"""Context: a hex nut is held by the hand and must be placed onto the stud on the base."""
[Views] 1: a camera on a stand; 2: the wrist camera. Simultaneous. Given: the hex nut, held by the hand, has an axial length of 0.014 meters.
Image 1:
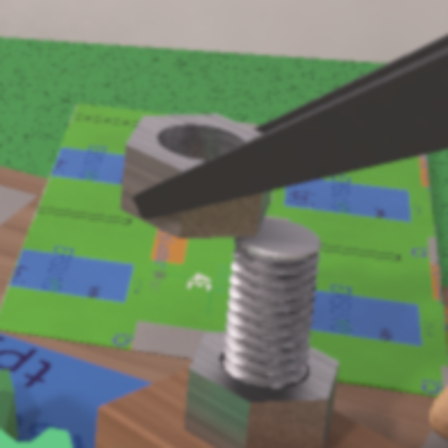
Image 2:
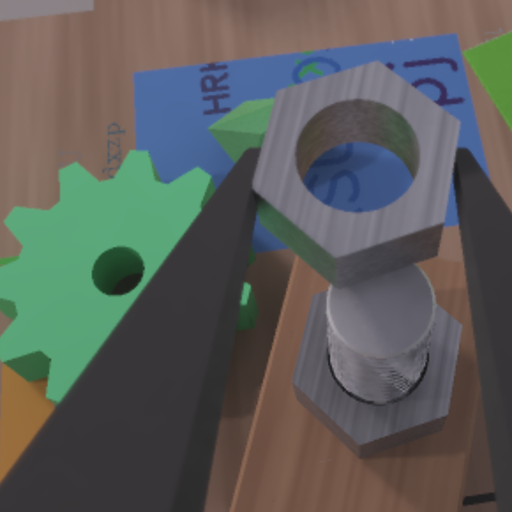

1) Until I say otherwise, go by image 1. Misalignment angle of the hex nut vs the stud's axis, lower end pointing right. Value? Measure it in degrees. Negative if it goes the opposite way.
-0.9
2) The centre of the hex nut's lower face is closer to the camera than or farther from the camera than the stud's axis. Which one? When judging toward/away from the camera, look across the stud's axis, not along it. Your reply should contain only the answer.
farther
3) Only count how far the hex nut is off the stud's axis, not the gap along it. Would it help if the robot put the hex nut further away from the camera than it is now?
No
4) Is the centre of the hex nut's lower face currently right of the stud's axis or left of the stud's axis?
left
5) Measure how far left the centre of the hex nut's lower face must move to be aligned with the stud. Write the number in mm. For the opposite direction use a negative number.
-15.6
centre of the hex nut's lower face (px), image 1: (195, 207)
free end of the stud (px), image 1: (278, 235)
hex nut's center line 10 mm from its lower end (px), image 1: (200, 159)
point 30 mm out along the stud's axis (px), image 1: (294, 85)
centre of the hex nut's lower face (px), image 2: (358, 193)
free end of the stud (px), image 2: (381, 302)
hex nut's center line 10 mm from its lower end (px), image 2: (357, 165)
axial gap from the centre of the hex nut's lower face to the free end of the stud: 1.7 mm
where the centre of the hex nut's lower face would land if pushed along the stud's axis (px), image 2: (358, 198)
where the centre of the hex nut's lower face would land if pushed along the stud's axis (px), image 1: (194, 215)
